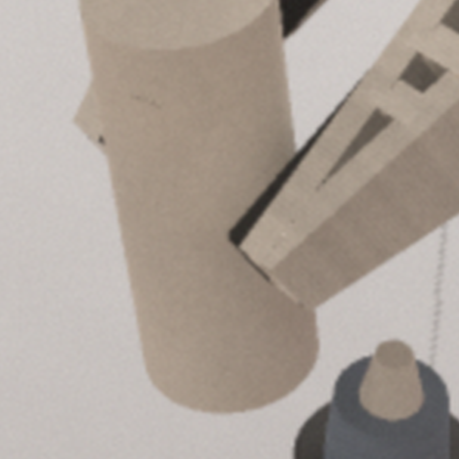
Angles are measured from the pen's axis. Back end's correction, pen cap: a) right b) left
a

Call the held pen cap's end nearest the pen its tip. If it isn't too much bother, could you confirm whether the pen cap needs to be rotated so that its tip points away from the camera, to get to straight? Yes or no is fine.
Yes

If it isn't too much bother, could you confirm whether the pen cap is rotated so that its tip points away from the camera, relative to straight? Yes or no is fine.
No

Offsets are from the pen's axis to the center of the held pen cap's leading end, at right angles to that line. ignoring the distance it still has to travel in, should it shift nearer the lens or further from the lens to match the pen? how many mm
further from the lens, 2.9 mm

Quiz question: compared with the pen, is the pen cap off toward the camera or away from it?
Toward it

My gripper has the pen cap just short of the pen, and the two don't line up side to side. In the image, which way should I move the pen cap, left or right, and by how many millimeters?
Right, 16.6 mm
